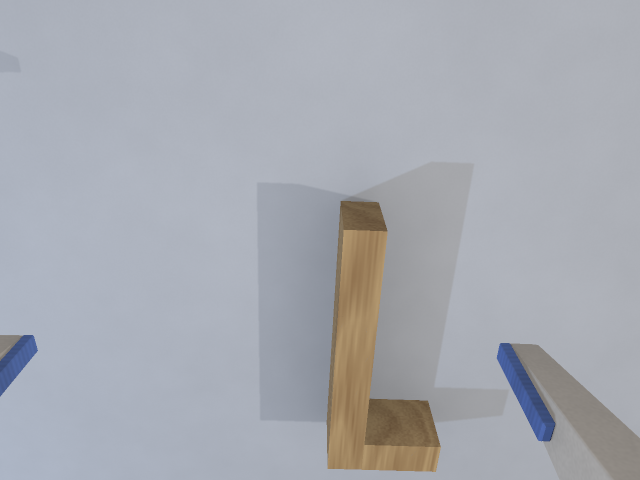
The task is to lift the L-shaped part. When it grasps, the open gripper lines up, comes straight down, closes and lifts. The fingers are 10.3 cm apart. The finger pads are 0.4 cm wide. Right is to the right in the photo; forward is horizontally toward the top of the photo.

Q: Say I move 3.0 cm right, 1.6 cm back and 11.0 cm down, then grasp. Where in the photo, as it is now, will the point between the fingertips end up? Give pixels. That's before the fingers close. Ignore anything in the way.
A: [361, 220]

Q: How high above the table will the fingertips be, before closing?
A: 2.1 cm

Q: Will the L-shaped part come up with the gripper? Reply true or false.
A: true

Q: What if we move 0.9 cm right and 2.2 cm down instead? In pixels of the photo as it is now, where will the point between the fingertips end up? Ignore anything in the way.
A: [309, 294]

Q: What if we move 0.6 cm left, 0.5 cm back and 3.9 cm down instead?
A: [262, 278]

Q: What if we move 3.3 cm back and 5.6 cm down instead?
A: [287, 323]

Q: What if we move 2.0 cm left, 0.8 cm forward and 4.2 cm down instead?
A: [213, 235]
